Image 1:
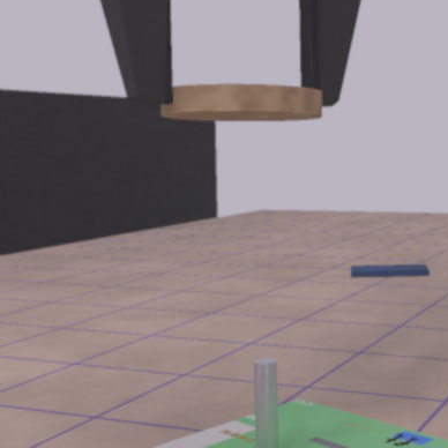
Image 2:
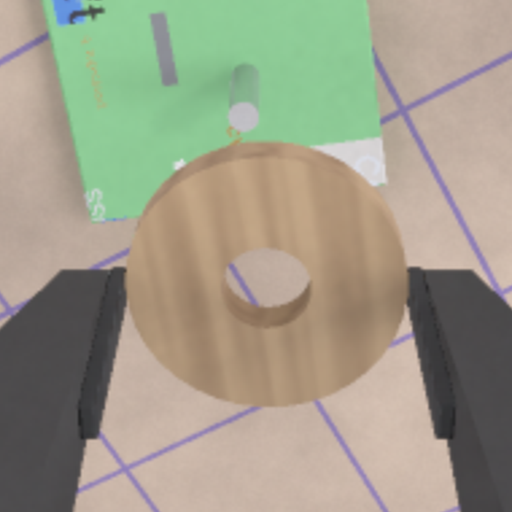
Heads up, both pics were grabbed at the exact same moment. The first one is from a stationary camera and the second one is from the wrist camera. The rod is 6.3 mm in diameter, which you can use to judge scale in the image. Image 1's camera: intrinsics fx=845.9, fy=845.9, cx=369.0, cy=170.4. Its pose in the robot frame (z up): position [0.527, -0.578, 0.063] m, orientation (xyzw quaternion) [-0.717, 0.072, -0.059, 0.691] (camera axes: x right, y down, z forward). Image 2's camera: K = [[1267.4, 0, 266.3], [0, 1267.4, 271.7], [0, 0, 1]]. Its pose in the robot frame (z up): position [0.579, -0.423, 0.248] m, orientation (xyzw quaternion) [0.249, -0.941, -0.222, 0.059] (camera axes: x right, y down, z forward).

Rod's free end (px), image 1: [265, 360]
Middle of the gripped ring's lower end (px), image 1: [242, 117]
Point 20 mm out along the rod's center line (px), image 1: [263, 289]
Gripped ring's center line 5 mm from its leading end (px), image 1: [242, 98]
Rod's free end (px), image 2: [243, 116]
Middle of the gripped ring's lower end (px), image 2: [267, 268]
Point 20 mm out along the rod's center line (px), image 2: [241, 152]
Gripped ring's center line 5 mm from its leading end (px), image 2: [266, 283]
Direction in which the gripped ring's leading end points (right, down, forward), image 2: [0.03, -0.46, 0.89]
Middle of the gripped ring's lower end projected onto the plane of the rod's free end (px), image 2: [267, 122]
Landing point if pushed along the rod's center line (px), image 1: [247, 363]

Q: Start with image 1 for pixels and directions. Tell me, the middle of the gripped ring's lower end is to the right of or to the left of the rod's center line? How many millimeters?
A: Left, 5 mm

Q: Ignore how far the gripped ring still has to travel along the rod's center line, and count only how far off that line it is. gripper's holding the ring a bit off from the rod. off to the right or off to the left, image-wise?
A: to the left

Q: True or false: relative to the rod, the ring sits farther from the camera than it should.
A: False

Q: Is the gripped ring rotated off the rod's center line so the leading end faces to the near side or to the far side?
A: Near side

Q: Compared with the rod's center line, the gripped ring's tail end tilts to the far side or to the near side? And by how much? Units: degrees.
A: Far side, 2°
